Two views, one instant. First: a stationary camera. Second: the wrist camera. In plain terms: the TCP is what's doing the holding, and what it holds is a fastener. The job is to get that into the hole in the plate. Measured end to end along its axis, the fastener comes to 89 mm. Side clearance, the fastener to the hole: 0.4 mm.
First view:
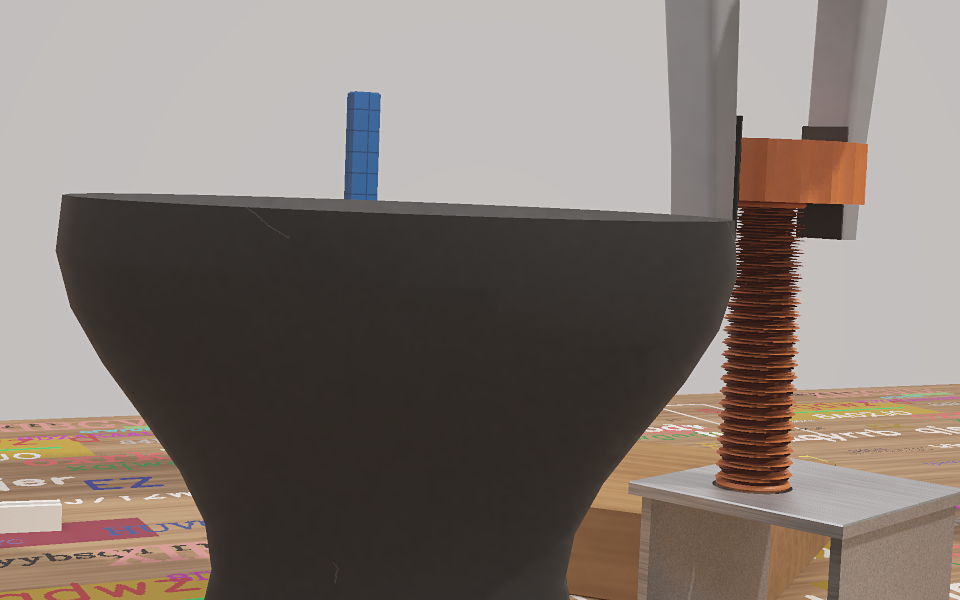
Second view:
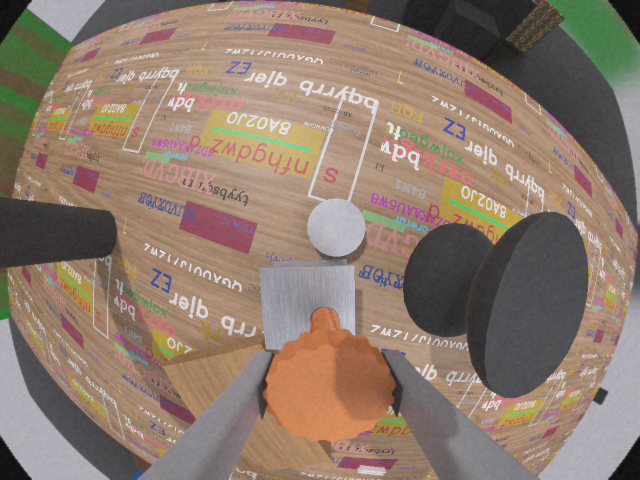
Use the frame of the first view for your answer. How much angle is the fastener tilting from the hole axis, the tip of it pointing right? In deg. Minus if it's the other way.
0
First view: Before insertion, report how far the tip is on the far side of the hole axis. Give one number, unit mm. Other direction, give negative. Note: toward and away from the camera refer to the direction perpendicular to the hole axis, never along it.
0
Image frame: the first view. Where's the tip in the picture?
x=752, y=485
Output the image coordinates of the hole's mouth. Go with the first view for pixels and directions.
x=752, y=485
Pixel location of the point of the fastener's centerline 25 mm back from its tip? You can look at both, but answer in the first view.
x=758, y=390
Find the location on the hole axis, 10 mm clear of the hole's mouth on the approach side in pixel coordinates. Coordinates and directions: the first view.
x=754, y=447
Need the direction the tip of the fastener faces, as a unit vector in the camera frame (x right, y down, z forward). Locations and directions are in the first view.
[-0.04, 1.00, 0.08]
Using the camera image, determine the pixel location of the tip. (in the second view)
x=324, y=320
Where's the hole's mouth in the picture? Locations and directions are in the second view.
x=324, y=320
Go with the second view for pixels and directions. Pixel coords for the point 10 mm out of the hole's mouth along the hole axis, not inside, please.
x=324, y=325
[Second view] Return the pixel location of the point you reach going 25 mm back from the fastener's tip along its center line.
x=325, y=334
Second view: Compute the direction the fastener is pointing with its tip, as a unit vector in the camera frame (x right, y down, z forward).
[0.00, 0.00, 1.00]
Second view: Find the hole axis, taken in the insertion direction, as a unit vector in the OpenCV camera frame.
[0.00, 0.00, 1.00]
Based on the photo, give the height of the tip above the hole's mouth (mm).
0
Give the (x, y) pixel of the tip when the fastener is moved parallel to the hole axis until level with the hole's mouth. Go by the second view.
x=324, y=320
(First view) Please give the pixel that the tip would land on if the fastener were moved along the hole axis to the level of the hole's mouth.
x=752, y=485
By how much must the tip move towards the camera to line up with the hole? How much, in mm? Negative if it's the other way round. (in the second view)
0
